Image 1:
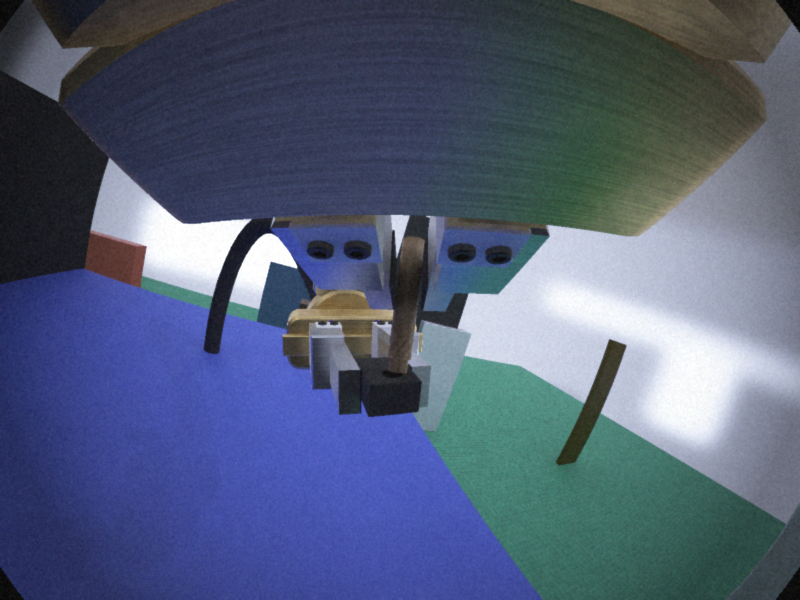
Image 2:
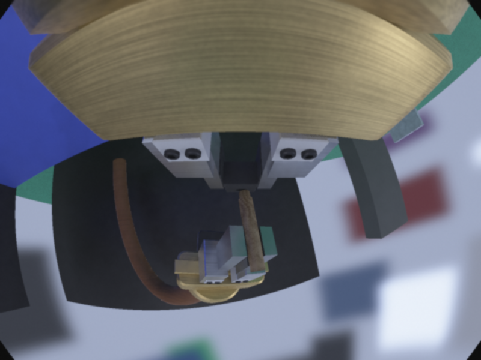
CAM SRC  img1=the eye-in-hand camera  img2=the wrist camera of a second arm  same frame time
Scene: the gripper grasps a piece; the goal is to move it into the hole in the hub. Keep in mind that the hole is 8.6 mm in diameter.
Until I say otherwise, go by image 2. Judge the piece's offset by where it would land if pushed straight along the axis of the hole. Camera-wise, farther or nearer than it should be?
Farther

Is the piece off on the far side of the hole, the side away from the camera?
Yes

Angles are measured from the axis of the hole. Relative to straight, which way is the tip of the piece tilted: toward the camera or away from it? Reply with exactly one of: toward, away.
away

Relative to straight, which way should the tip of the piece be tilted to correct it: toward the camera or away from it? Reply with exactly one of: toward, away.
toward

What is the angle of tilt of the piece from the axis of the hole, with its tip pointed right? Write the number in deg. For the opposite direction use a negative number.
-9

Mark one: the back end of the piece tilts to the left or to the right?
right
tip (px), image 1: (397, 371)
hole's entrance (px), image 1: (392, 373)
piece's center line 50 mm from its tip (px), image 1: (411, 261)
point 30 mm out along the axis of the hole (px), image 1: (396, 307)
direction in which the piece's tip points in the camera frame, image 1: [-0.13, 0.98, -0.13]
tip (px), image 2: (244, 192)
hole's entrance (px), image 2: (241, 190)
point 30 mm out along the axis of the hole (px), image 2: (241, 229)
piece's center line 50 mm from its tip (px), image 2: (255, 256)
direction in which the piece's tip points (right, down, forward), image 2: [-0.15, -0.86, 0.49]
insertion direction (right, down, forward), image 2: [0.00, -0.97, 0.23]
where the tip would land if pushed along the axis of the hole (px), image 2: (244, 190)
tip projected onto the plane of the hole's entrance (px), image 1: (397, 374)
